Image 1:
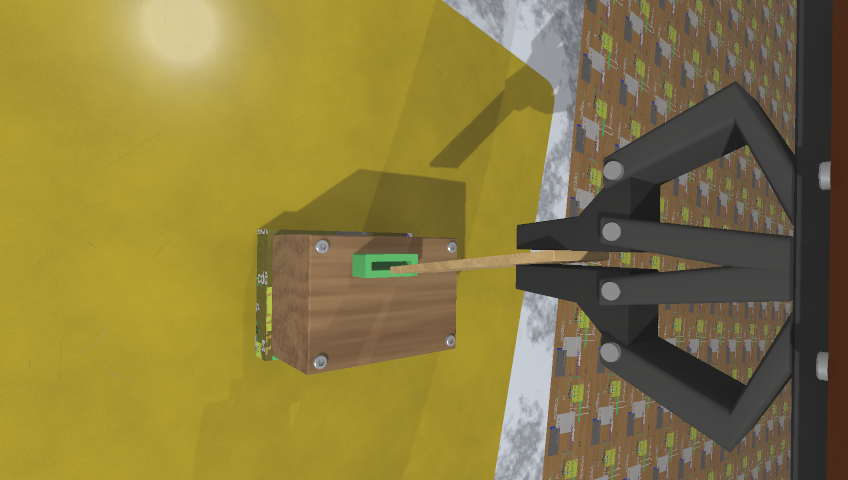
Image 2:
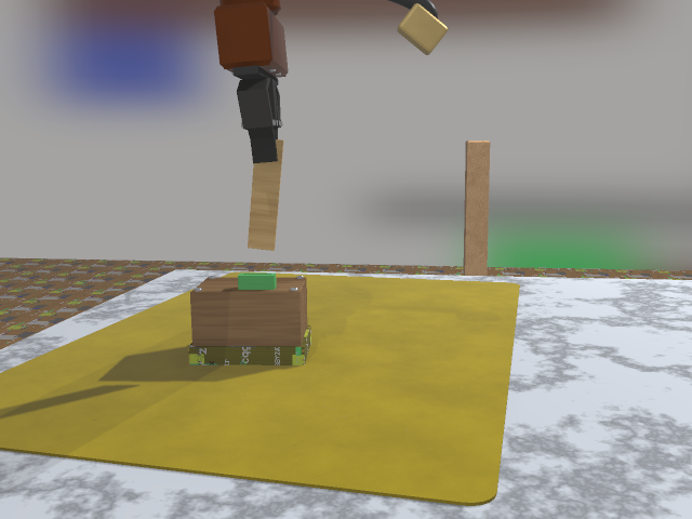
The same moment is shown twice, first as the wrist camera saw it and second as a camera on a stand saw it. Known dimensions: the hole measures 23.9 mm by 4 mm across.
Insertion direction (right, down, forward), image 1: [-0.62, -0.01, 0.78]
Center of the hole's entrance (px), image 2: [256, 274]
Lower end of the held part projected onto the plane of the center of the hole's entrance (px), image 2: [261, 274]
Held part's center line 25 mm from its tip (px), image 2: [263, 220]
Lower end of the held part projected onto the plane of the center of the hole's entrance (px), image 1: [385, 267]
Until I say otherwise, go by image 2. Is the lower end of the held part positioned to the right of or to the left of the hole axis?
Right
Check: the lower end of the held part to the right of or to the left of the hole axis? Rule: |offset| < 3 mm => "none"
Right
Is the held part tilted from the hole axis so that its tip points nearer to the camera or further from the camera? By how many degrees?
6.9° further
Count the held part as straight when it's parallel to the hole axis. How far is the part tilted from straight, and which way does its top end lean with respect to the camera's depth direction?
6.9 degrees, top end toward the camera
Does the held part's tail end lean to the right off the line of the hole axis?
Yes
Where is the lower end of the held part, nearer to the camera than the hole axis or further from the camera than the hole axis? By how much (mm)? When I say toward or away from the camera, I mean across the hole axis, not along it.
0.0 mm
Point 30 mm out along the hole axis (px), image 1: [431, 269]
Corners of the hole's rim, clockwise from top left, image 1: [371, 261], [412, 261], [412, 269], [371, 270]
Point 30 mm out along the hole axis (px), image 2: [255, 239]
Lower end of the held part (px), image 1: [412, 269]
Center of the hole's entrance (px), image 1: [392, 265]
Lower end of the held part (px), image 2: [261, 249]
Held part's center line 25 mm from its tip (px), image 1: [444, 267]
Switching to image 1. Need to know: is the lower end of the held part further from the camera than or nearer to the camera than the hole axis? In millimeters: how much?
3.9 mm nearer
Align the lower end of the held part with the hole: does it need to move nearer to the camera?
No
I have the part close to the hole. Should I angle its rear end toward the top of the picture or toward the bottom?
Bottom
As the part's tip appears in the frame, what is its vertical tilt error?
Tip tilted down
